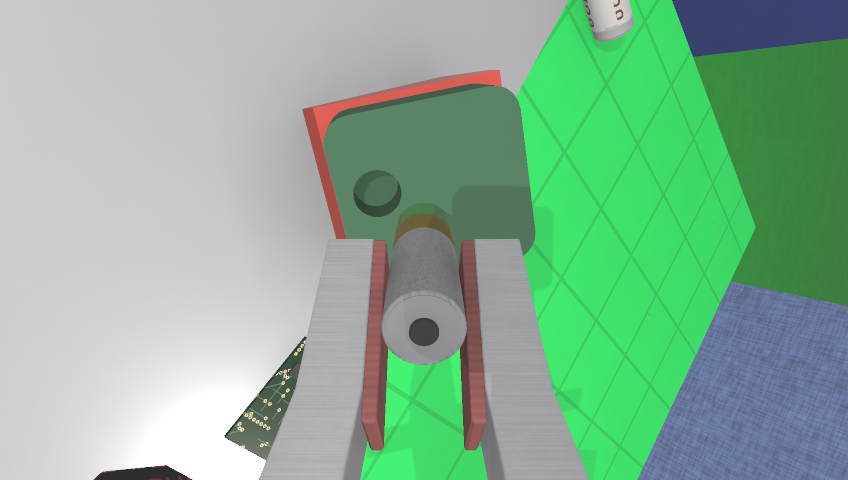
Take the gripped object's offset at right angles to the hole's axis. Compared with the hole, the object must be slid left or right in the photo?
Left

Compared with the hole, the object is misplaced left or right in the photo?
Right

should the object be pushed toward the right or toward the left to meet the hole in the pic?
toward the left

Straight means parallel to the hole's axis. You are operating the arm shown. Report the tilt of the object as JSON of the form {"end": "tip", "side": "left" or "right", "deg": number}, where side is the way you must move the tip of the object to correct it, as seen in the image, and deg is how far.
{"end": "tip", "side": "left", "deg": 7.4}

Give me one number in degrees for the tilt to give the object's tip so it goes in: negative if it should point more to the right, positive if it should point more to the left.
+7.4°

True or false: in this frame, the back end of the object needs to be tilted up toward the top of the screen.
True

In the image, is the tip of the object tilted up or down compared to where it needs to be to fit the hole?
up
